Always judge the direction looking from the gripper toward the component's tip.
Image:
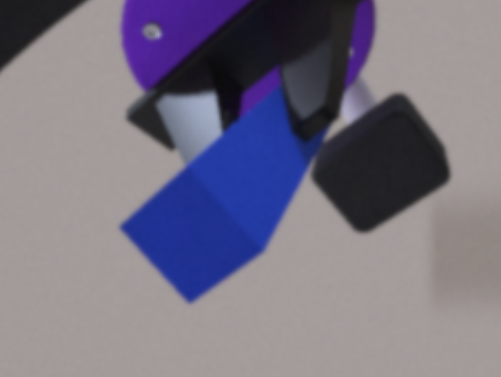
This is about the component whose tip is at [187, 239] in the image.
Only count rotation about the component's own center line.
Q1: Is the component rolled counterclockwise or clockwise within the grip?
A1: clockwise

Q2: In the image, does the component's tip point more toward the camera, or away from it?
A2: toward
